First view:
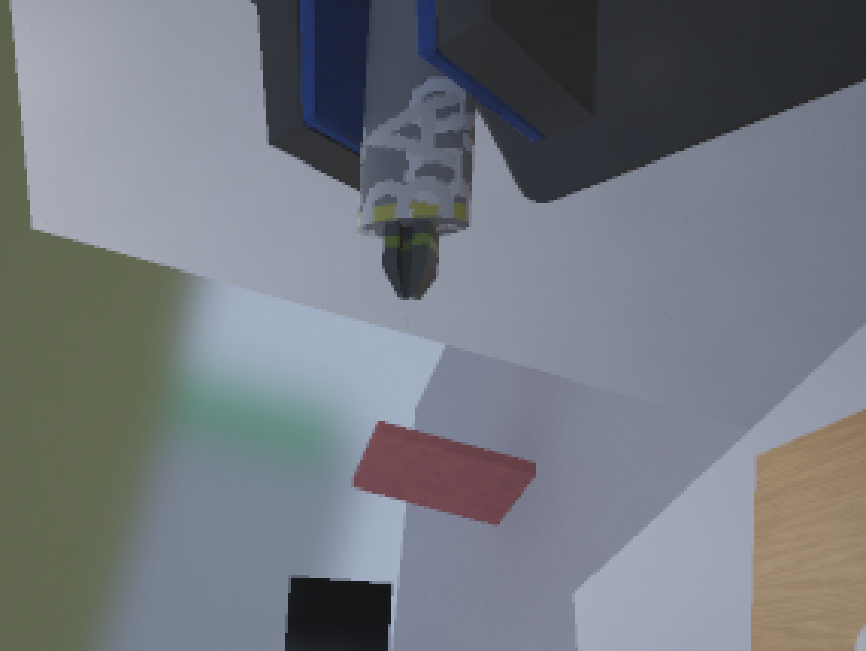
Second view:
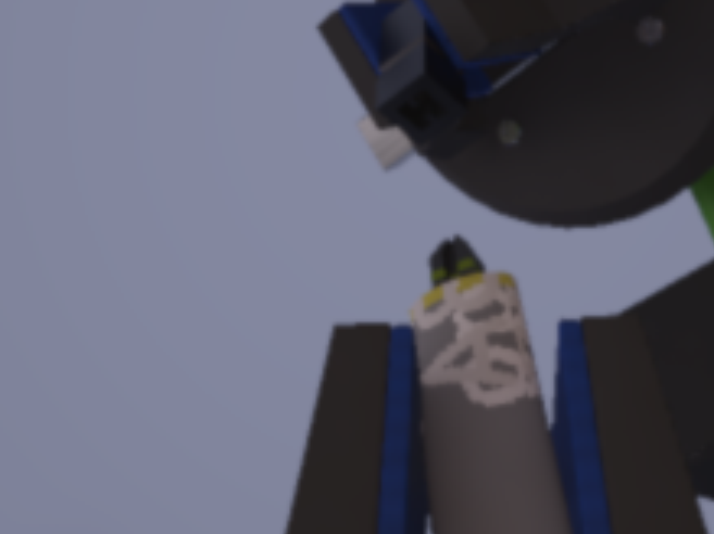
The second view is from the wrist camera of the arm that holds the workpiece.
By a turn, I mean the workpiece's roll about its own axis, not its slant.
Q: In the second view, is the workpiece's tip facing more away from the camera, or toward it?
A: Away
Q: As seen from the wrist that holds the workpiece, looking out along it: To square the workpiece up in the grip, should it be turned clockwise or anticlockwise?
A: Clockwise
